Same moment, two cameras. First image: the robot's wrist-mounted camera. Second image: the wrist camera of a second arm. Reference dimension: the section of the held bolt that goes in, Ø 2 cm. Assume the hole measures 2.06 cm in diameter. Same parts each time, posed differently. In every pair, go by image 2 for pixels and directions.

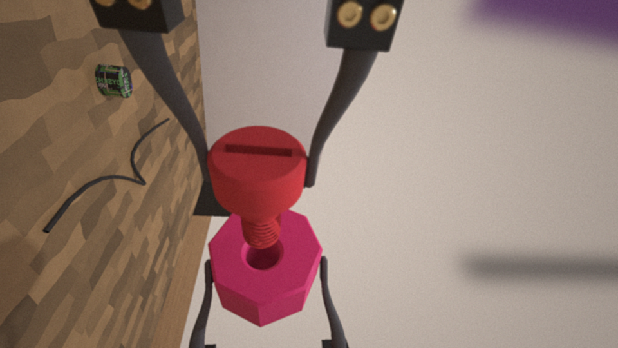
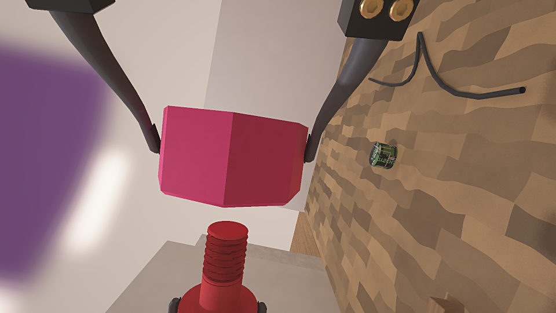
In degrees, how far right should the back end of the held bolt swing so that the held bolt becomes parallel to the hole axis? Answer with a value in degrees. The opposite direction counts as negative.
0.4
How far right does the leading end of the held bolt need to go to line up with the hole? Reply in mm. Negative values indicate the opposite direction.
0
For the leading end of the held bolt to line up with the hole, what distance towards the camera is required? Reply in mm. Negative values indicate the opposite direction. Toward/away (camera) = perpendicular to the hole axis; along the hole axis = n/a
0
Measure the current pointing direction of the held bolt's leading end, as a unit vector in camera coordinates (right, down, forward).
[0.13, -0.99, -0.08]

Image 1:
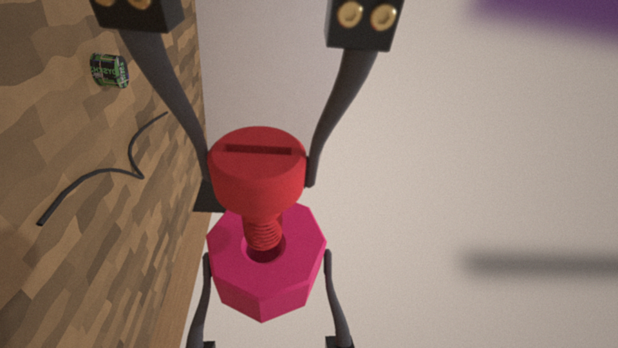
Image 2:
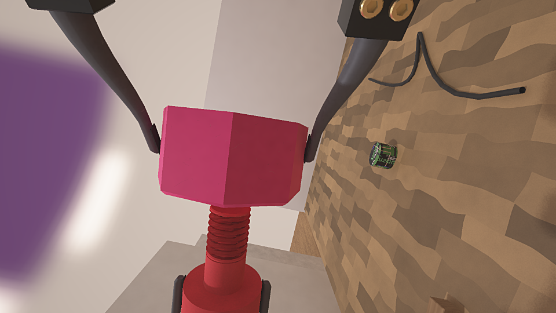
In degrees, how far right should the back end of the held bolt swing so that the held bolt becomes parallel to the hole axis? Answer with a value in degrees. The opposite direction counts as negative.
-1.1
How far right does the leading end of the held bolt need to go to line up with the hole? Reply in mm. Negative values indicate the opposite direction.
0
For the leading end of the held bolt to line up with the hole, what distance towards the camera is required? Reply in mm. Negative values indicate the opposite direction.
0
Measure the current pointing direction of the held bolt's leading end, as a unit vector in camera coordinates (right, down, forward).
[0.11, -0.99, -0.13]

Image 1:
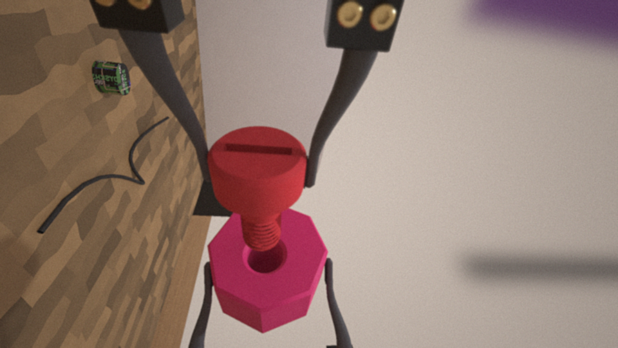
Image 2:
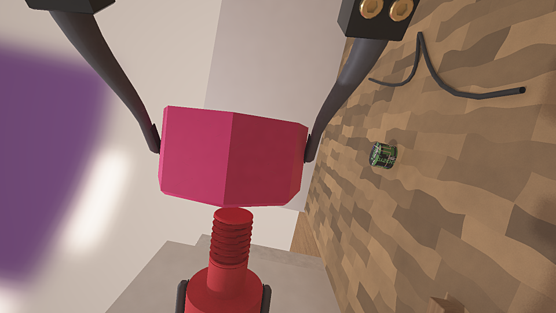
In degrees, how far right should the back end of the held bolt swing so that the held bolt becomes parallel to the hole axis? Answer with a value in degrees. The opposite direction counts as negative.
-0.2
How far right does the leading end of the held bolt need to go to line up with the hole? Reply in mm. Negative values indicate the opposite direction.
-2
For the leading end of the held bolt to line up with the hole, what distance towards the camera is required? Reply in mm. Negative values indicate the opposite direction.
3
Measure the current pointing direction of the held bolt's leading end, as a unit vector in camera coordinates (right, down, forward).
[0.13, -0.98, -0.13]

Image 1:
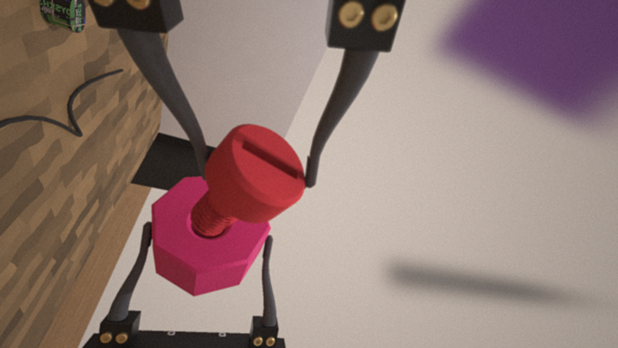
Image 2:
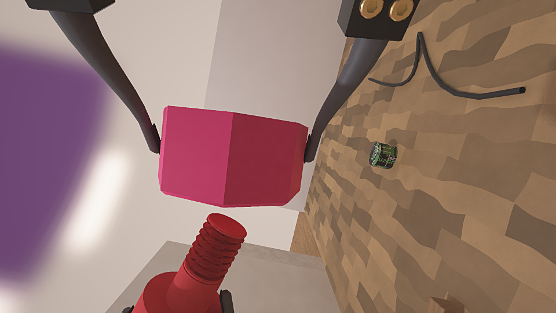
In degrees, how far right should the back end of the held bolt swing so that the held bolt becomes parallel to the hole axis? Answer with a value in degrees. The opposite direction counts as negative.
21.5
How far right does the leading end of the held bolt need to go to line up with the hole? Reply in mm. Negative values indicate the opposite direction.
0
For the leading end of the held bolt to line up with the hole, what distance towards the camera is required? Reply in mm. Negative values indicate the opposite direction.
-7
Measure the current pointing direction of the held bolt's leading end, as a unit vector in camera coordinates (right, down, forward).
[0.47, -0.88, 0.00]

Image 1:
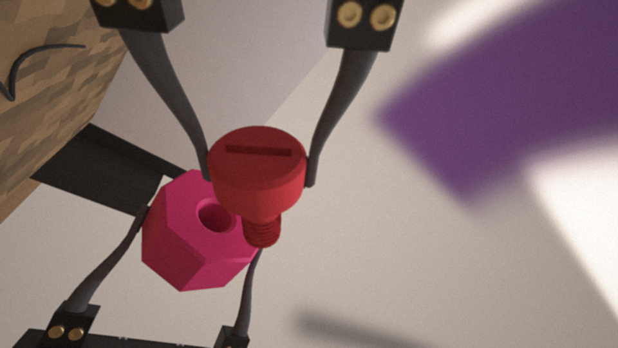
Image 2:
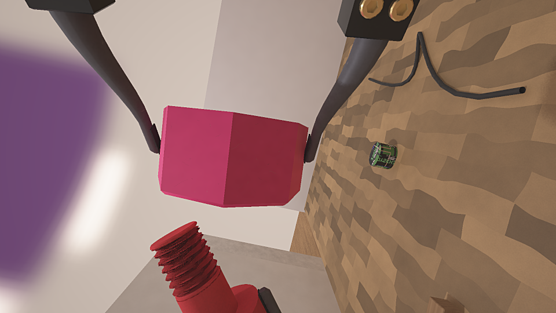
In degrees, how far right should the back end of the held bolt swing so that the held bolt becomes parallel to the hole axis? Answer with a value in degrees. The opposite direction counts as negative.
-31.6
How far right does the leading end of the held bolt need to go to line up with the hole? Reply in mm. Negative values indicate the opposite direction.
23
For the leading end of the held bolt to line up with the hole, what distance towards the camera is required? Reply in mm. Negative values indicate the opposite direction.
-11
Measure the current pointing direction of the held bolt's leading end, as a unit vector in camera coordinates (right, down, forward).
[-0.45, -0.89, -0.01]

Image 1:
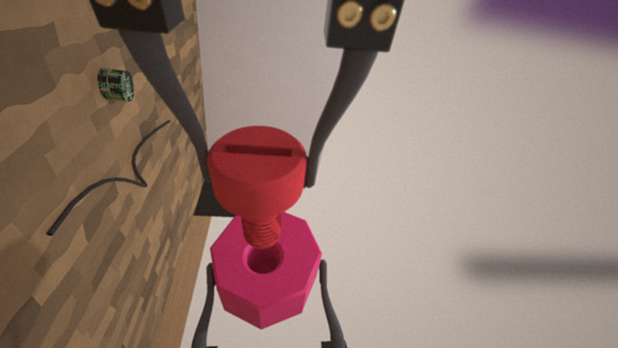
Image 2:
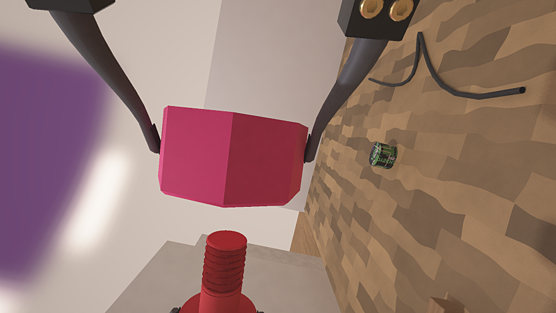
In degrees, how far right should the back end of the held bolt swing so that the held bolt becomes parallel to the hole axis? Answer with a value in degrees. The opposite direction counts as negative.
0.0
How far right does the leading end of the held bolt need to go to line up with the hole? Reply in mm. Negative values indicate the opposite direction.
0
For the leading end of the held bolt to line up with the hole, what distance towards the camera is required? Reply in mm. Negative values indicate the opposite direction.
0
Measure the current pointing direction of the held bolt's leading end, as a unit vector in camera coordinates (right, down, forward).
[0.12, -0.99, -0.08]
